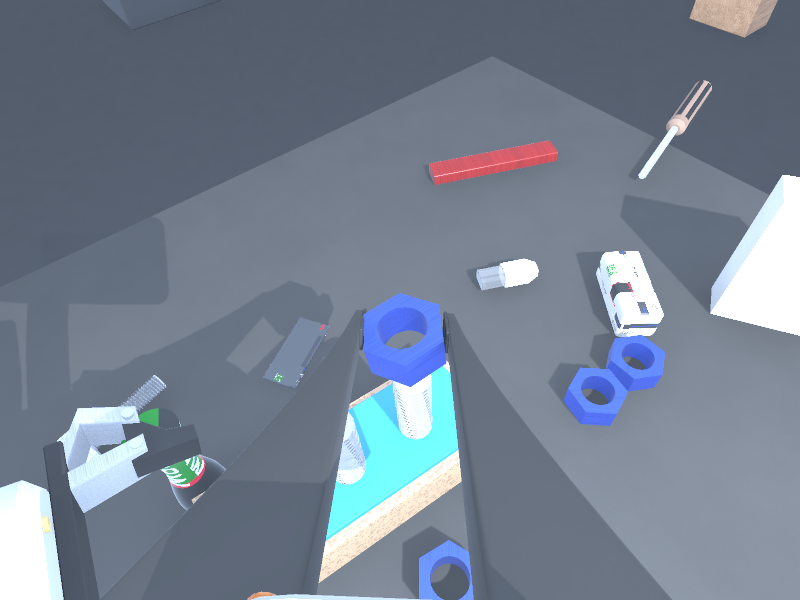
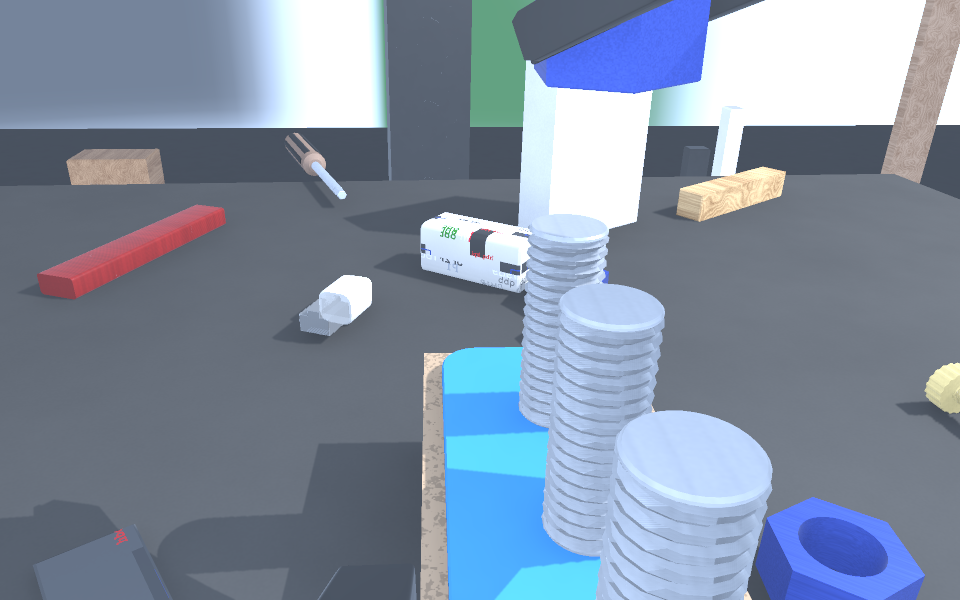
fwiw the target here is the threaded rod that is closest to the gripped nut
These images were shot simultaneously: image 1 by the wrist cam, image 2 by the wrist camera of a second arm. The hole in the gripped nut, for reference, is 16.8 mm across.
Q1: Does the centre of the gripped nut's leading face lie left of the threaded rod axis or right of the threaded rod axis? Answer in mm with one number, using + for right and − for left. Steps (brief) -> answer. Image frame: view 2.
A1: Leading end at (613, 75), threaded rod at (569, 225)
Gap along the axis ≈ 28.4 mm
Pushed straight on, it lands at (598, 231)
Its miss has a component of 29.3 px right
Scale that way ≈ 5.27 px/mm
Offset = 29.3 / 5.27 = 5.6 mm
So: 5.6

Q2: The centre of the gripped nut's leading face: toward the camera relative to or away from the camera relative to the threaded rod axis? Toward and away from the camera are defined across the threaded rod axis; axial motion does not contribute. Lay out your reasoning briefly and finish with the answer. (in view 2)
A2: View 2: leading end at (613, 75), threaded rod at (569, 225)
View 1: leading end at (407, 350), threaded rod at (411, 376)
Let g be the gap along the axis, d the offset away from view 2's camera, and s the offset to the right in view 2
s ≈ 5.6 mm
In view 2 it looks 26.2 mm out along the axis: 0.95 g + 0.31 d - 0.01 s = 26.2
In view 1 it looks -0.7 mm across the axis (right is positive): 0.95 d + 0.3 s = -0.7
Solving: g = 28.5 mm, d = -2.5 mm
So: toward

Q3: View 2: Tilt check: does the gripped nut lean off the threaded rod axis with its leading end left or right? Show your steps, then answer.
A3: Leading end at (613, 75)
10 mm back along its center line: (617, 13)
If it were straight, that would be at (619, 13)
The difference has a component of 1.9 px left
At about 6.09 px/mm, that's 1.9 / 6.09 = 0.3 mm
Its tail end leans asin(0.3 / 10) = 2° that way, so its leading end points right
So: right

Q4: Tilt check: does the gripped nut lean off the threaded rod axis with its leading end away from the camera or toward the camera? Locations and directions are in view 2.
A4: away
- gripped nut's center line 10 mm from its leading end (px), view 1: (403, 333)
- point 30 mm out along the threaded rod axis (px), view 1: (408, 333)
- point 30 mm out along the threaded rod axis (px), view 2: (582, 63)
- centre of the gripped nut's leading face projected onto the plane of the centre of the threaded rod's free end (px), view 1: (411, 390)
